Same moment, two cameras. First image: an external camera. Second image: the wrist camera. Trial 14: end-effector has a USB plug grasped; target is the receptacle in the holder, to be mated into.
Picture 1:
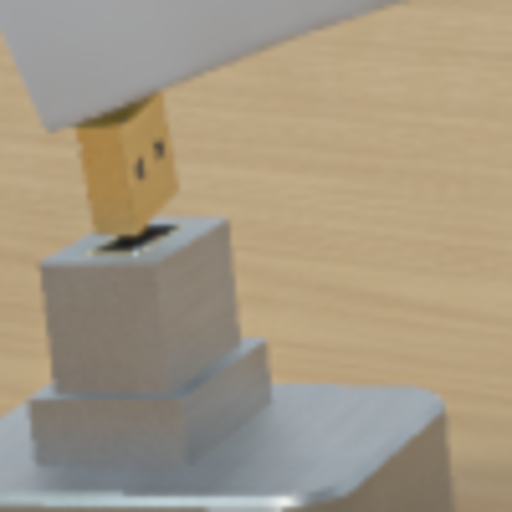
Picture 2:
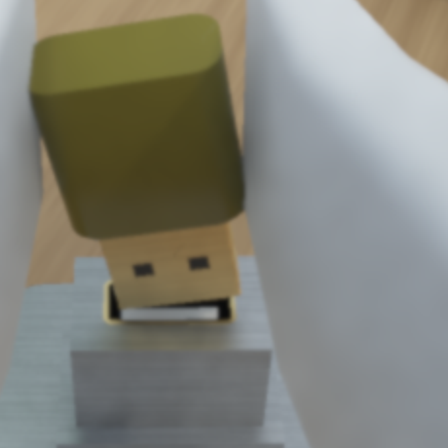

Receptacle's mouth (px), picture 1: (135, 240)
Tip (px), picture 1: (138, 213)
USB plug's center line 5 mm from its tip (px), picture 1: (129, 166)
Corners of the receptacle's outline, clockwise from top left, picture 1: (88, 254), (136, 226), (181, 226), (134, 254)
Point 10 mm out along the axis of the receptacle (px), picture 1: (124, 139)
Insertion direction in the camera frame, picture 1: [0.05, 0.95, 0.32]
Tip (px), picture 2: (179, 286)
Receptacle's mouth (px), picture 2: (169, 301)
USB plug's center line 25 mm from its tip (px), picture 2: (132, 97)
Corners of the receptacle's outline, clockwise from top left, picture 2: (108, 283), (228, 282), (232, 320), (107, 321)
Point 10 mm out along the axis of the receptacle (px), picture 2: (170, 233)
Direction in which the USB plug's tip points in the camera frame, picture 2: [0.20, 0.74, 0.64]
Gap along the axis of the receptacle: 2.4 mm
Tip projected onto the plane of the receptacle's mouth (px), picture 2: (179, 302)
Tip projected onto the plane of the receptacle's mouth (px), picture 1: (140, 237)
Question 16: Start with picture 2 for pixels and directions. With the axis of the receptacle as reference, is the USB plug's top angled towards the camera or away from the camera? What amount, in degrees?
Towards, 1°
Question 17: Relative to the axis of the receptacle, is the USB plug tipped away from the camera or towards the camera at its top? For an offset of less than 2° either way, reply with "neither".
neither
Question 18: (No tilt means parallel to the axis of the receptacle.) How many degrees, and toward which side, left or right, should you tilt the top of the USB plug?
10 degrees, right
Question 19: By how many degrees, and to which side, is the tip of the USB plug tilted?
10° to the right
